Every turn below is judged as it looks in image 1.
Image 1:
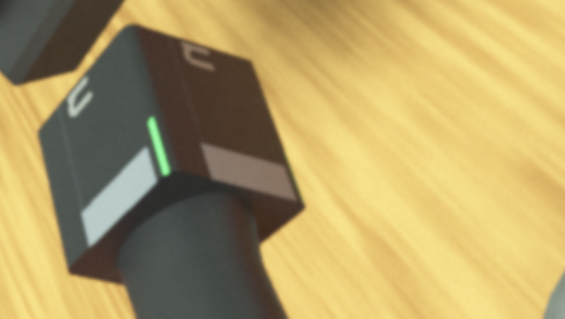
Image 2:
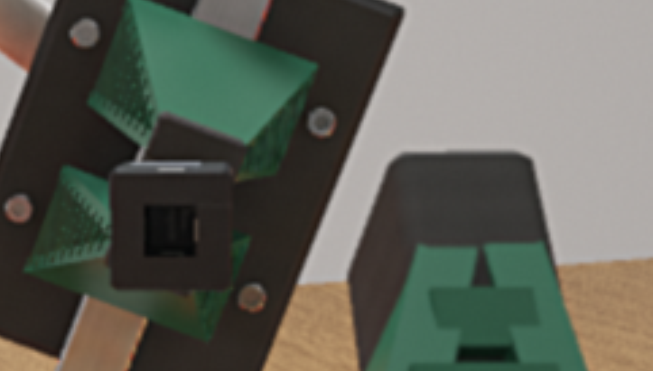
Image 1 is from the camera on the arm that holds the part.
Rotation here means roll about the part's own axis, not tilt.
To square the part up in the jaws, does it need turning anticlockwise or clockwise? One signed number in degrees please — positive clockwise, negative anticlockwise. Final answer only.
-21

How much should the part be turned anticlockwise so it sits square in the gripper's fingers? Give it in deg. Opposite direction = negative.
21

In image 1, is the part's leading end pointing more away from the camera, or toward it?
Away
